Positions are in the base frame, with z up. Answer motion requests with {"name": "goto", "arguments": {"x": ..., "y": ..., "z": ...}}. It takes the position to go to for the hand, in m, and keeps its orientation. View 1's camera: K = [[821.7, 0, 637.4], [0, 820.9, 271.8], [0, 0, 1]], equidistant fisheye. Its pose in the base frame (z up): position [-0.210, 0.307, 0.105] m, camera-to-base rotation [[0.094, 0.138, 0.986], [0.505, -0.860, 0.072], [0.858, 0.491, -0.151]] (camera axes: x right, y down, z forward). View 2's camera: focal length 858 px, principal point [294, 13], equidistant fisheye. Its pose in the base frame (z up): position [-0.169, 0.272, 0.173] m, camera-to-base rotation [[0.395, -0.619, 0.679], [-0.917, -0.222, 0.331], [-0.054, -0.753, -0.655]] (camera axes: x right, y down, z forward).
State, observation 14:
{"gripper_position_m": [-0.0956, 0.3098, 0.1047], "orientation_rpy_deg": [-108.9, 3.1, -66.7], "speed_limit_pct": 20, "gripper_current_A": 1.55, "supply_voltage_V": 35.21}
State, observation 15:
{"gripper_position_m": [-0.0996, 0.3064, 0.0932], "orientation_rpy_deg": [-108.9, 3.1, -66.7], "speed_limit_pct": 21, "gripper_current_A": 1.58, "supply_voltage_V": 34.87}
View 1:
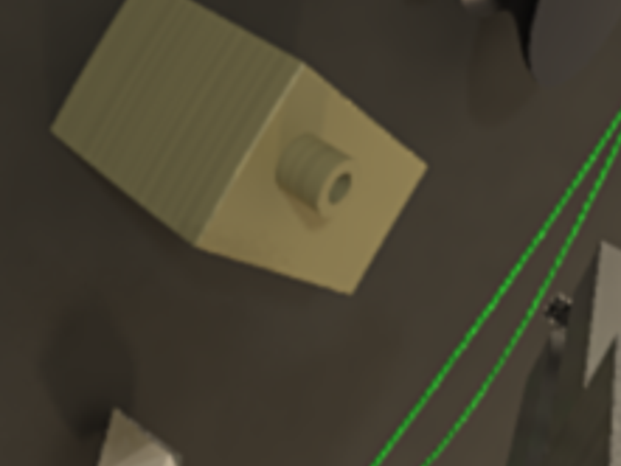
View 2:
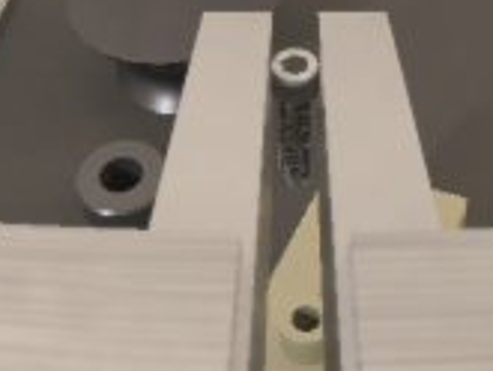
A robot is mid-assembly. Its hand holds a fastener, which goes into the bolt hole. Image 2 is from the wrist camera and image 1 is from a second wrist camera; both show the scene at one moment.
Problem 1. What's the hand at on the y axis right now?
0.3064 m
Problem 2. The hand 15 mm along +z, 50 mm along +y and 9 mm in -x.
{"name": "goto", "arguments": {"x": -0.1086, "y": 0.3564, "z": 0.1082}}
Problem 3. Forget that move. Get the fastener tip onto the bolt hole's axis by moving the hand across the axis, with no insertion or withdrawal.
{"name": "goto", "arguments": {"x": -0.1027, "y": 0.3051, "z": 0.0932}}
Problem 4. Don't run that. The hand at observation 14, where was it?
[-0.0956, 0.3098, 0.1047]
